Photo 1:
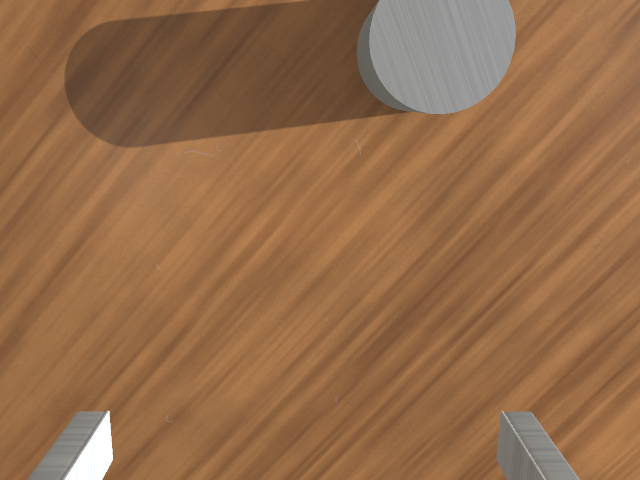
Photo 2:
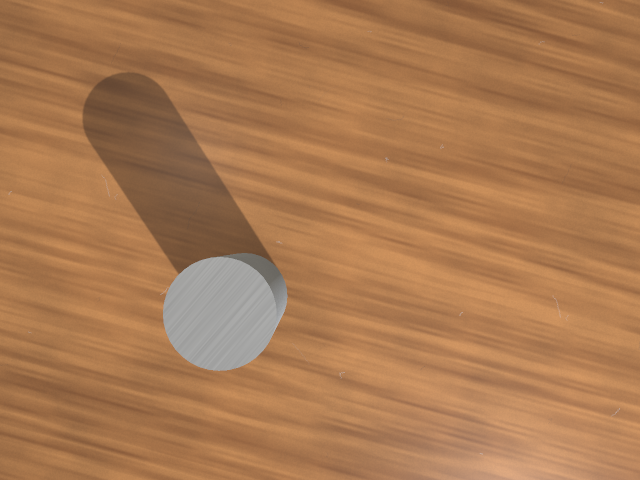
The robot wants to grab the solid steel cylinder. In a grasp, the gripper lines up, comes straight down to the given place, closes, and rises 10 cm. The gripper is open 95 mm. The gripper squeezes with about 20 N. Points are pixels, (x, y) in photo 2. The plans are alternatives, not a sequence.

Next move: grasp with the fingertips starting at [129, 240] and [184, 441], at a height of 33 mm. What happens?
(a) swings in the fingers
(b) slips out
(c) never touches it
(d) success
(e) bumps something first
c

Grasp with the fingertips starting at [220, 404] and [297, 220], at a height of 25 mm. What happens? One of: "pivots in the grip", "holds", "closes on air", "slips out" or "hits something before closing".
holds

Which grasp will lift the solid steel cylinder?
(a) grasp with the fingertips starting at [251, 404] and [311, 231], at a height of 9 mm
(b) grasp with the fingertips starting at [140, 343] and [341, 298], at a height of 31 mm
(b)

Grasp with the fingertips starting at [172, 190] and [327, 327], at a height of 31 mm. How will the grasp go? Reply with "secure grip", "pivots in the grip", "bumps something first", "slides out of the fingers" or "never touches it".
slides out of the fingers

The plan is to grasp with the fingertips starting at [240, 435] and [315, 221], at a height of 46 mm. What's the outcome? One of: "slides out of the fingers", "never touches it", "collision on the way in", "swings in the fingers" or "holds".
slides out of the fingers

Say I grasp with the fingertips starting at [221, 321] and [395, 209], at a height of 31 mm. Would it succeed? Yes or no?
No

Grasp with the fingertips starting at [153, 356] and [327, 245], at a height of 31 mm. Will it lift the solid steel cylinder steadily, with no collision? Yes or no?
Yes

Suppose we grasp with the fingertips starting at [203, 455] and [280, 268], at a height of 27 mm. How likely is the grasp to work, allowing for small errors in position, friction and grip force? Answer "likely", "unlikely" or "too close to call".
too close to call

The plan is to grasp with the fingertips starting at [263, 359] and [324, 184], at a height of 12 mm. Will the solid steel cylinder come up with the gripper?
No
